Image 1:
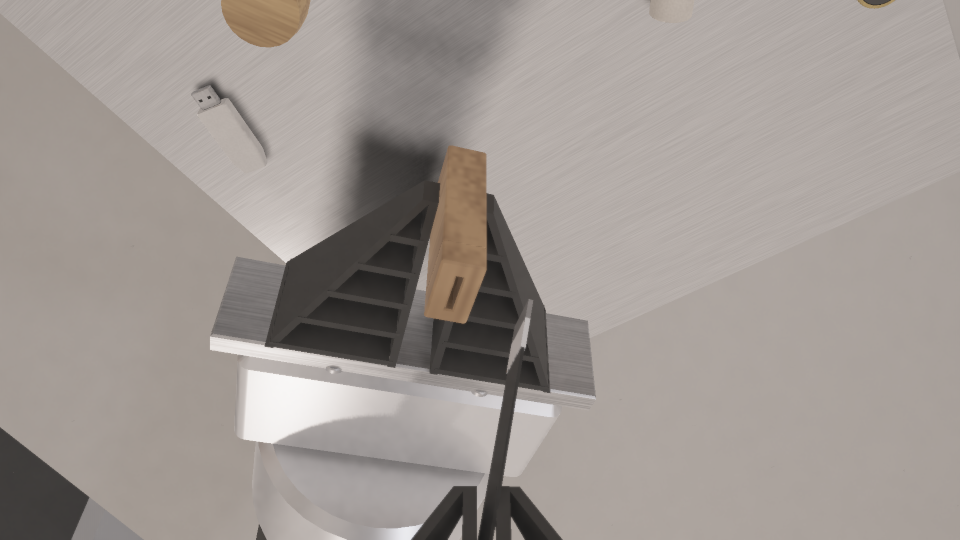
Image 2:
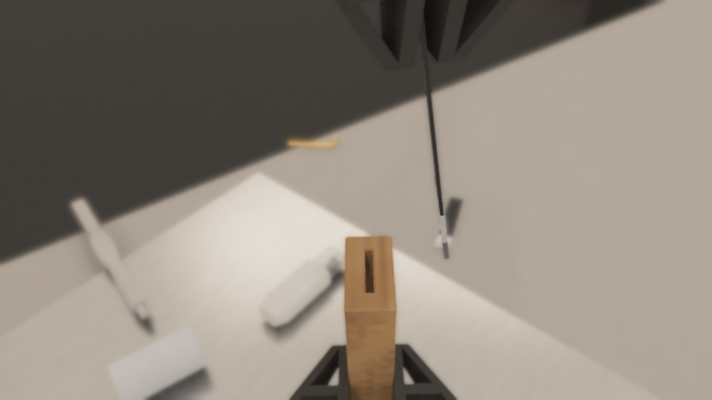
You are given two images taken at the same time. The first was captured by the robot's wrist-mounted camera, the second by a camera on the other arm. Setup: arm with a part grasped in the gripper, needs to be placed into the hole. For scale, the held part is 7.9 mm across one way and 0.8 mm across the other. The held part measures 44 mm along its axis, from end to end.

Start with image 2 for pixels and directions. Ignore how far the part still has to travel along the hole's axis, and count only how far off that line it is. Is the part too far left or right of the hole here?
right
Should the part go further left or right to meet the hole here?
left
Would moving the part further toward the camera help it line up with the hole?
Yes
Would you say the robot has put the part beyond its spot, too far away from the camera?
Yes
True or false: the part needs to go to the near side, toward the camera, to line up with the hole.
True
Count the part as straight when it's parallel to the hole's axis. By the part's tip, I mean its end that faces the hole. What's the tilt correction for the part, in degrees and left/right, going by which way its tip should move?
8° left
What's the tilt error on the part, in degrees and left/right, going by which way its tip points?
8° right
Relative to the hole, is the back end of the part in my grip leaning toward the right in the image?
No
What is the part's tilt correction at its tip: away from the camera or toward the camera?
The tip needs 4° toward the camera.
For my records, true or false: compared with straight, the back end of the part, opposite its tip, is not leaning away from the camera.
True
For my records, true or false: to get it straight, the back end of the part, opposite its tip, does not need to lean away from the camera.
False
